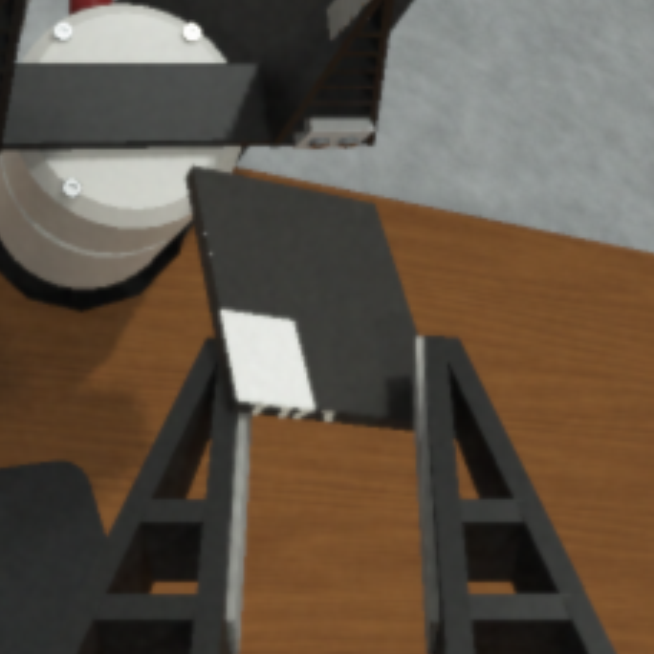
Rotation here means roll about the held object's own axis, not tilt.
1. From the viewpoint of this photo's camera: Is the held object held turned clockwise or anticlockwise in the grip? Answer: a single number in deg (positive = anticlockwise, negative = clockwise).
-28

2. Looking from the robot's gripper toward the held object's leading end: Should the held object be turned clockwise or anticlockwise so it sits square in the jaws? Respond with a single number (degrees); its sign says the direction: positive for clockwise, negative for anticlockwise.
-28

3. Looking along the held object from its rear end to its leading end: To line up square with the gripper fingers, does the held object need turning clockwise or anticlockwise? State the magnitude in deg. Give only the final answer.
Anticlockwise, 28 deg
